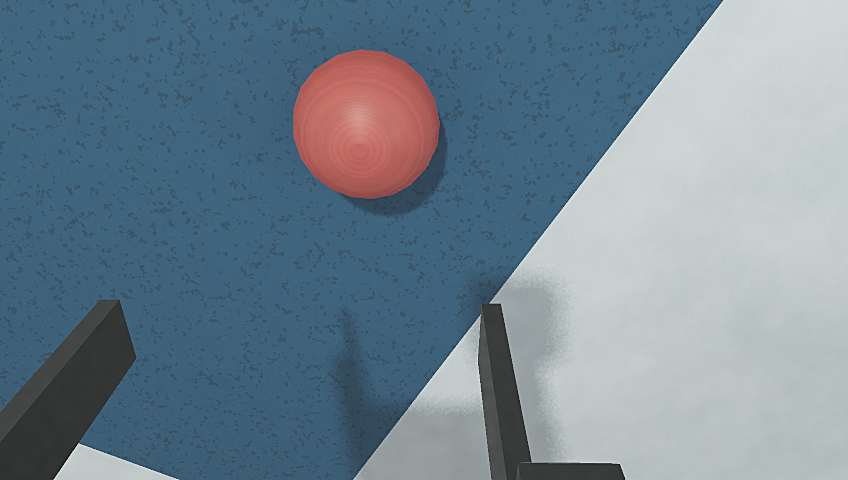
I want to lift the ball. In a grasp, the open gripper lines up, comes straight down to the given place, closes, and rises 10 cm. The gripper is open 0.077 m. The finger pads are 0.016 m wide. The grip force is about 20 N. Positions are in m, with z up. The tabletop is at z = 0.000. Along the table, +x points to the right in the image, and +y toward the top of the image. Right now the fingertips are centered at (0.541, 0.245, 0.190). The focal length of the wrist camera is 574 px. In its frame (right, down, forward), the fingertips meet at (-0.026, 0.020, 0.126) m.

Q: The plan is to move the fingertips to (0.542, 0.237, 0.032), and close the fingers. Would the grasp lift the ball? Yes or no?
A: Yes

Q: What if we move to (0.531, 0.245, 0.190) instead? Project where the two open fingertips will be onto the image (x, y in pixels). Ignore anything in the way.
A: (82, 328) and (432, 331)

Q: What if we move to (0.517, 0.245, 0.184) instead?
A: (35, 311) and (370, 314)
